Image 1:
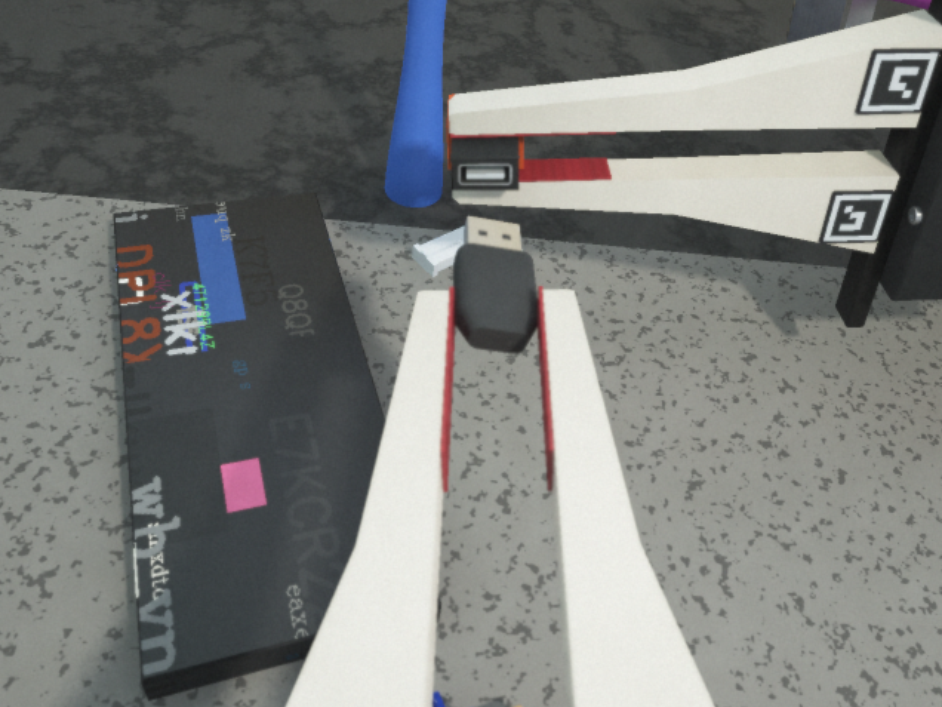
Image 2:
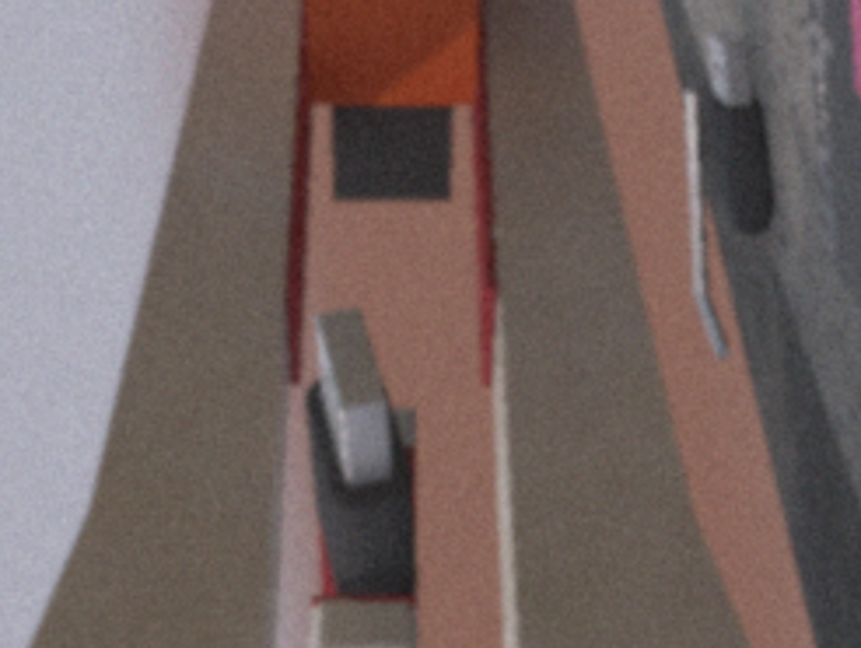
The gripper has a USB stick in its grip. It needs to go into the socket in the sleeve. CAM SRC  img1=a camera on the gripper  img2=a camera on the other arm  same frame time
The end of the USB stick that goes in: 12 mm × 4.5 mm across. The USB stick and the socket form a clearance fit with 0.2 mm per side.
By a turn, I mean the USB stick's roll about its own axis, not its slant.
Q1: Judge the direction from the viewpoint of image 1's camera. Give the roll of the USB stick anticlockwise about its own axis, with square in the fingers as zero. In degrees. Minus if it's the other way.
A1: -13.6
